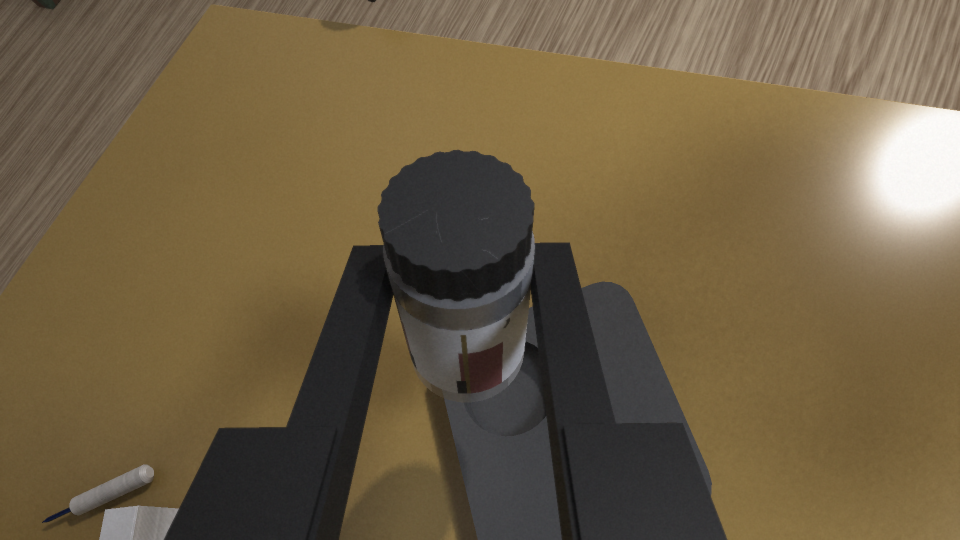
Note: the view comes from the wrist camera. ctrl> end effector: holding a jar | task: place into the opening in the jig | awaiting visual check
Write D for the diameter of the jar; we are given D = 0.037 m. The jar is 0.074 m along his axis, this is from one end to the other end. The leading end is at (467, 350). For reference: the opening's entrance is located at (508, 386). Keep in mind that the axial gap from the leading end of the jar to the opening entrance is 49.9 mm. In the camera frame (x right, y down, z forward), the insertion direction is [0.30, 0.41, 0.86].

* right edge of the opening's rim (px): (556, 382)
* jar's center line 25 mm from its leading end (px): (464, 313)
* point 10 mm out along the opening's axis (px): (501, 380)
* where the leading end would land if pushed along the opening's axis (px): (506, 386)

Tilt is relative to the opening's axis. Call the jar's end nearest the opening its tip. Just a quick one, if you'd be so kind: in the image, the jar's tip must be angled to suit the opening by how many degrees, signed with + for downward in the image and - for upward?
-8°

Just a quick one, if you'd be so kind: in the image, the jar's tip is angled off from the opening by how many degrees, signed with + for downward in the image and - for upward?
+8°

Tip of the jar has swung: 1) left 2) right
1

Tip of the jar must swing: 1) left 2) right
2
